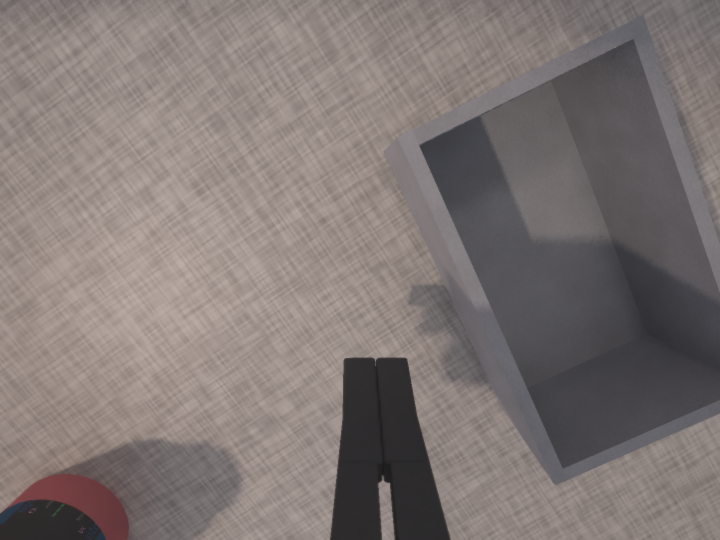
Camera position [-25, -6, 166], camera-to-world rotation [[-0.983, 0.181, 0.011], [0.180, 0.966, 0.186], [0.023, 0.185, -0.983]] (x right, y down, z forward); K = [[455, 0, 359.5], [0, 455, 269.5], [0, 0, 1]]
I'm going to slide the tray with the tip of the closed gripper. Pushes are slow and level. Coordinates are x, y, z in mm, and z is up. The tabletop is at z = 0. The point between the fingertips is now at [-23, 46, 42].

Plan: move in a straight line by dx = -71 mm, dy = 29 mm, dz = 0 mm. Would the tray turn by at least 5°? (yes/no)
yes

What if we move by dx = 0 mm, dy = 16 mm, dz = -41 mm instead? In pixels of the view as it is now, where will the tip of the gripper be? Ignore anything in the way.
[376, 363]

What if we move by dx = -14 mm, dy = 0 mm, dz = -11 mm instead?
[418, 344]
